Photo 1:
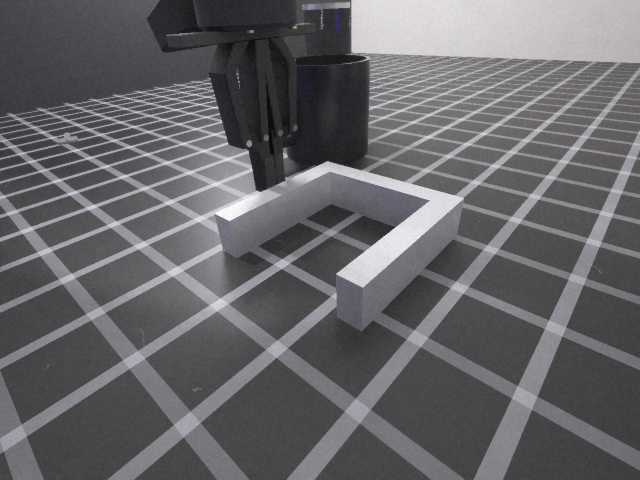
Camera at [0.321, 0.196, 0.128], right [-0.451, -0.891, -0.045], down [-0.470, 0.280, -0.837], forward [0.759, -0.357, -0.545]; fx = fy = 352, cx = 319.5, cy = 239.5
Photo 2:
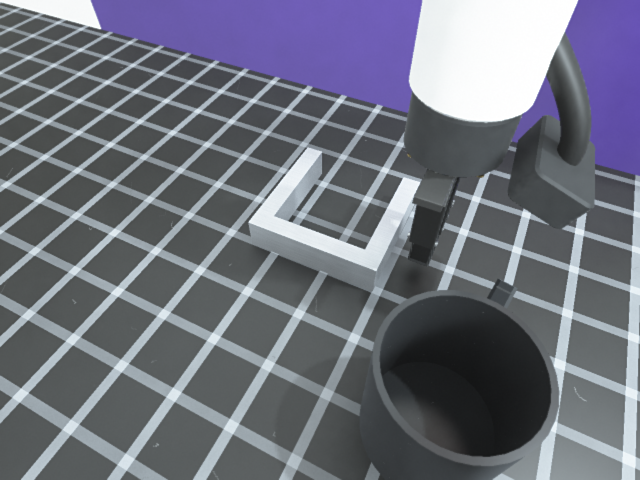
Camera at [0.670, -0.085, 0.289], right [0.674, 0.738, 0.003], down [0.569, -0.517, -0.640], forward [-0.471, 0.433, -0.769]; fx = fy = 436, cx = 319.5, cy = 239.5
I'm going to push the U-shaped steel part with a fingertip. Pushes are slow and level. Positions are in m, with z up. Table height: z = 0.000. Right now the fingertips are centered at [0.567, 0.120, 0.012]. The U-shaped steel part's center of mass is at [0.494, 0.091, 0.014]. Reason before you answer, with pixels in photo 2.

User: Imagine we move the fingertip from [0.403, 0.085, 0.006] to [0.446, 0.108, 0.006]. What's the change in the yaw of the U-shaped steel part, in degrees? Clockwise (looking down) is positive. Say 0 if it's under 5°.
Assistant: Center of mass: [331, 222]
Path: [261, 178] to [309, 190]
Looking along the push, its line passes 0.037 m left of the center of mass.
Pushing on the left turns it clockwise.
Answer: 9
